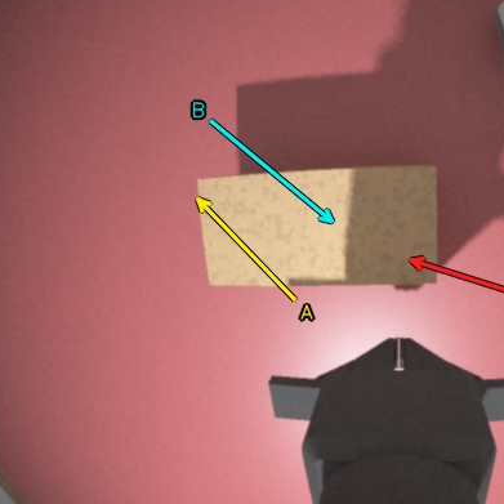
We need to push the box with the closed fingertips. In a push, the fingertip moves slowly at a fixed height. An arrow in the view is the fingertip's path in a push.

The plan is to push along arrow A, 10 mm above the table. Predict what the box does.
It slides, and turns clockwise by about 30° (seen from above).
